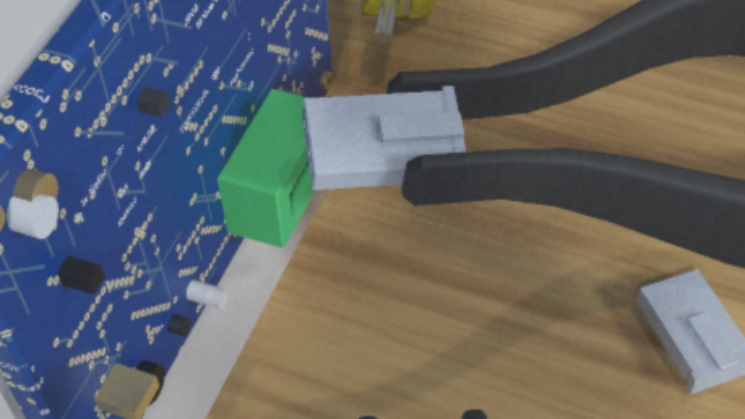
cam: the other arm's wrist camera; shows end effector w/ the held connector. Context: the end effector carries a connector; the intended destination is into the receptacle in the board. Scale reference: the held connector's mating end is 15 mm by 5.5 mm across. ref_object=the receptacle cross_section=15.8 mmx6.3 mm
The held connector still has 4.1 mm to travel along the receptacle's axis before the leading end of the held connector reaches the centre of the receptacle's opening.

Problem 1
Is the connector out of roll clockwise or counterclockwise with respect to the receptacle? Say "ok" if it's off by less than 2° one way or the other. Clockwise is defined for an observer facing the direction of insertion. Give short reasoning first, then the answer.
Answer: Across its tip, its midline runs from [302, 107] to [313, 182]
Matched to the receptacle, that would run from [301, 113] to [313, 177]
So it's rolled about 13° counterclockwise
Final answer: Counterclockwise
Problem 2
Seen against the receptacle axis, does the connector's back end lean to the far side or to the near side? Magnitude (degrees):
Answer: 26° to the far side
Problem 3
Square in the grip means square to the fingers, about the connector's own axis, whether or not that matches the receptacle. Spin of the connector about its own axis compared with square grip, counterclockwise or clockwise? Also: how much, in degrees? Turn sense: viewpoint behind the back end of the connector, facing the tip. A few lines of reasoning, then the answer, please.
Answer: Across its tip, its midline runs from [302, 107] to [313, 182]
Square in the fingers, that would run from [301, 112] to [313, 178]
So it's rolled about 11° counterclockwise
Final answer: 11° counterclockwise
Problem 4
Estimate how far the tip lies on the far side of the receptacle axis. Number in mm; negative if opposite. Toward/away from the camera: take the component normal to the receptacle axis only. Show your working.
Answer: Tip at [307, 144], receptacle at [306, 176]
Gap along the axis ≈ 4.1 mm
Pushed straight in, it lands at [285, 138]
Its miss has a component of 29.6 px to the near side
Scale that way ≈ 1.78 px/mm
Offset = 29.6 / 1.78 = 16.6 mm
Final answer: -16.6
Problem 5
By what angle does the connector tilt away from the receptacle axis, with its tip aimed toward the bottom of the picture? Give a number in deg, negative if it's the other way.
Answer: 19
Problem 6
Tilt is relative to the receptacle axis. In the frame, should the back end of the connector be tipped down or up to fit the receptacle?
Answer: down
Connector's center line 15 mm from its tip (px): [392, 139]
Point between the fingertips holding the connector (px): [395, 139]
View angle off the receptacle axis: 72°
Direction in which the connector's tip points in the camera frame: [-0.98, 0.09, -0.19]
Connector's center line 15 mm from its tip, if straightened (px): [388, 166]
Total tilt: 31°
